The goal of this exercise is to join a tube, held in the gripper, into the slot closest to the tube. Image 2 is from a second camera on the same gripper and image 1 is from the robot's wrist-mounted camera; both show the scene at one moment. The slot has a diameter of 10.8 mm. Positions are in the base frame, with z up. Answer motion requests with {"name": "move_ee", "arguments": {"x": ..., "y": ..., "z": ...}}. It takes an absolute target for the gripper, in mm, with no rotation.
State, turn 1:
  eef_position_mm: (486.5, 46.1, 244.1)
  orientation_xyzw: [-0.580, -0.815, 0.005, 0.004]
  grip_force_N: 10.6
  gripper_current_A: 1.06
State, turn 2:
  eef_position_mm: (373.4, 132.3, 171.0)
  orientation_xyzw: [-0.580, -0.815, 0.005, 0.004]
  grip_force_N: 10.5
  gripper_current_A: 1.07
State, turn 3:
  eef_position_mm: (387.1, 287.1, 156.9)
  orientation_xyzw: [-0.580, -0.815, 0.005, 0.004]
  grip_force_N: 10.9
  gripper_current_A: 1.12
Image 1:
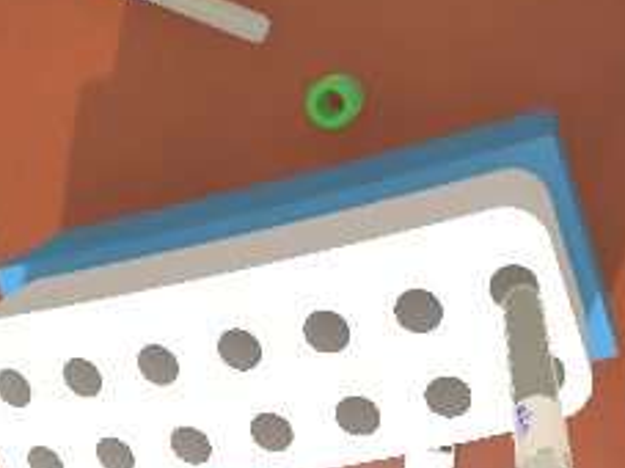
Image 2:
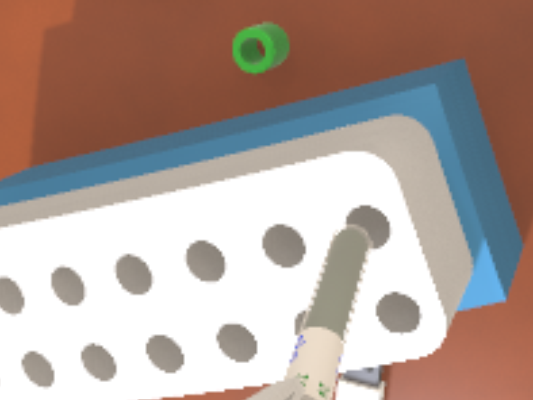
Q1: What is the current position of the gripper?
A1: (387.1, 287.1, 156.9)
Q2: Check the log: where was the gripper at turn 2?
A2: (373.4, 132.3, 171.0)
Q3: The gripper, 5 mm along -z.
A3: {"name": "move_ee", "arguments": {"x": 387.1, "y": 287.1, "z": 151.9}}
